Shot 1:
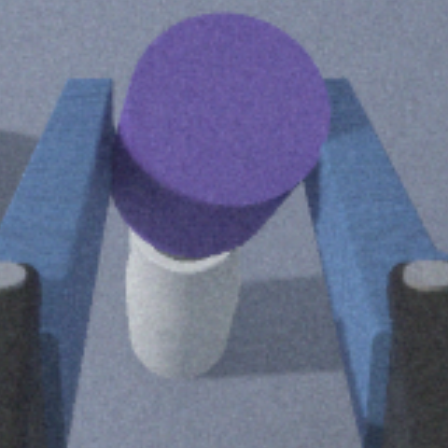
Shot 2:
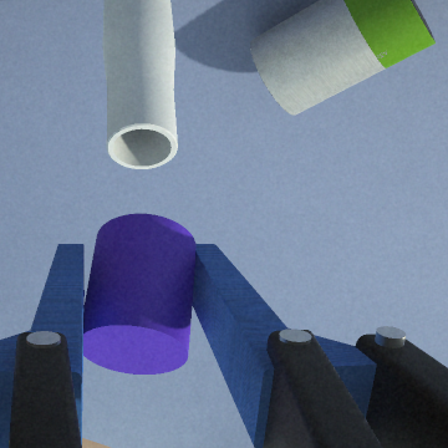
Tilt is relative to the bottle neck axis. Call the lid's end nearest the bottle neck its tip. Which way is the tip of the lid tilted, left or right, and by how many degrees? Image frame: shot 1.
Left, 7.2 degrees
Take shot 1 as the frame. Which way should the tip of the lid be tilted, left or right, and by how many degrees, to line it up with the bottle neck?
Right, 7.2 degrees
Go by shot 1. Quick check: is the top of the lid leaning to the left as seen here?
No.
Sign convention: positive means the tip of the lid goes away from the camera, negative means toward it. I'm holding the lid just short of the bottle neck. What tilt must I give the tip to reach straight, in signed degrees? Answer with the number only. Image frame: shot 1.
-3.6
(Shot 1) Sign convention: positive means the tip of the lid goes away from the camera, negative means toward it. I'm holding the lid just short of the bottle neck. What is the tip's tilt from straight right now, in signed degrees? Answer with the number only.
3.6
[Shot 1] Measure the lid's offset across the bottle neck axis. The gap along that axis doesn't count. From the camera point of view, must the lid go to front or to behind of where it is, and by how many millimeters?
To behind, 4.9 mm
